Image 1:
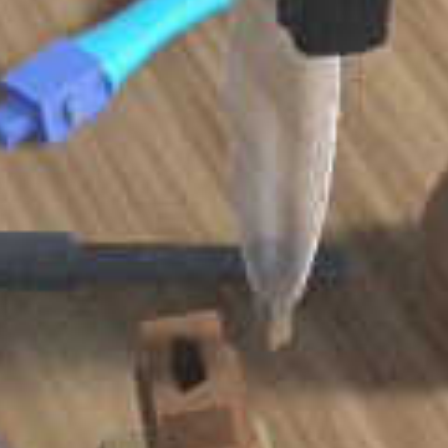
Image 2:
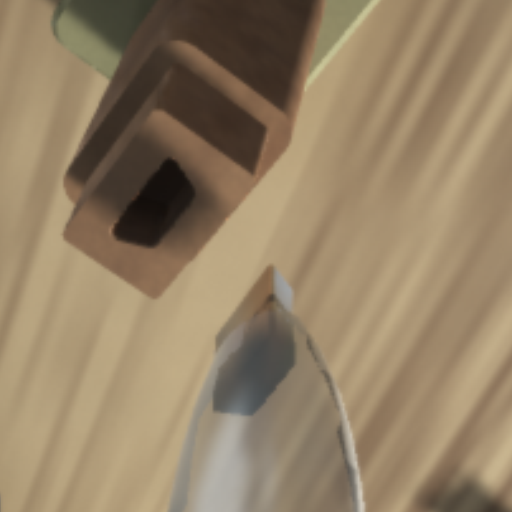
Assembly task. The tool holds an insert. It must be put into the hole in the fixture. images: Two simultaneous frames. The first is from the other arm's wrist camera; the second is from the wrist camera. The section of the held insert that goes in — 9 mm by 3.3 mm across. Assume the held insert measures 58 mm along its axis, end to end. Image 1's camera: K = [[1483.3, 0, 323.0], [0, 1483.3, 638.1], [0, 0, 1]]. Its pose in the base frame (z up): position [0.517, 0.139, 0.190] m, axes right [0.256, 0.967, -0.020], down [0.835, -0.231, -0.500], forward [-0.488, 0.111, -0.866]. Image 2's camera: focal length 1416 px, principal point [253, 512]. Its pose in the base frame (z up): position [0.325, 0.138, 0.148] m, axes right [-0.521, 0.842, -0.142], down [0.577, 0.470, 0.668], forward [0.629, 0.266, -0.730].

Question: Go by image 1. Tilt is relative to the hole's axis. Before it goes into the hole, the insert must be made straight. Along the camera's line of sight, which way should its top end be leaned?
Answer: Toward the camera
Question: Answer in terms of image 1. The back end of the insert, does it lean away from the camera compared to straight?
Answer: Yes
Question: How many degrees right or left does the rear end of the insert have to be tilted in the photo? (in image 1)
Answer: 5° left.
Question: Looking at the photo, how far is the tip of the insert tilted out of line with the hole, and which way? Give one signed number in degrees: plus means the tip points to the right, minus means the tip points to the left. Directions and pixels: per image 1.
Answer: -5°
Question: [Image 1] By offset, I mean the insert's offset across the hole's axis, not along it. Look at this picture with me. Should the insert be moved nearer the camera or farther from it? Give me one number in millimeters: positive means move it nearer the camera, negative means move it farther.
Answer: +1 mm
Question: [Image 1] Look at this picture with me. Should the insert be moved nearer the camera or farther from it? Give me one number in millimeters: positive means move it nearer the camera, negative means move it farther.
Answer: +1 mm
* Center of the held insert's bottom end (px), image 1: [273, 325]
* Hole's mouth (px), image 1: [187, 362]
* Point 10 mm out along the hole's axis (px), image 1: [179, 307]
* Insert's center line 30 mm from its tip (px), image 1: [280, 114]
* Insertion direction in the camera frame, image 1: [0.02, 0.50, 0.87]
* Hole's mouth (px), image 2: [156, 209]
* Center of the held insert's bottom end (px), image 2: [257, 308]
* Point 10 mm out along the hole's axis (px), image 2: [132, 273]
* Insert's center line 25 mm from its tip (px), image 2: [258, 496]
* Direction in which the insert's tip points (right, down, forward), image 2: [0.00, -0.65, 0.76]
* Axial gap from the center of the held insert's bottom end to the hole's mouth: 4 mm
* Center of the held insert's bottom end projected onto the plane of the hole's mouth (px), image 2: [264, 282]
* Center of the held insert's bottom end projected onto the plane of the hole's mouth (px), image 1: [274, 347]
